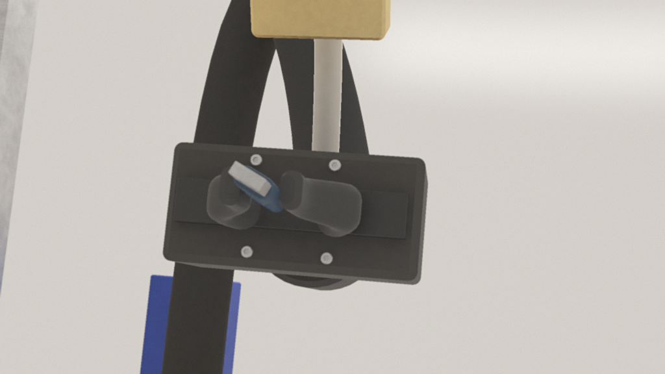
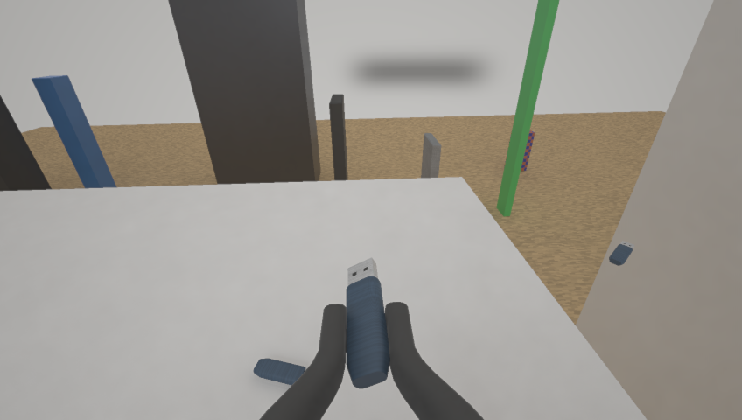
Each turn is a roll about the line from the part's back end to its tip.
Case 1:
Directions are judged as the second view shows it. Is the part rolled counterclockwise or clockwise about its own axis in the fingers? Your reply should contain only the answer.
Counterclockwise

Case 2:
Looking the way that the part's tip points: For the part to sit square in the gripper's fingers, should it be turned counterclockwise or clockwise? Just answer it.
Clockwise

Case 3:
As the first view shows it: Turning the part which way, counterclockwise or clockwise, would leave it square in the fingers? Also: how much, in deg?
Counterclockwise, 27°
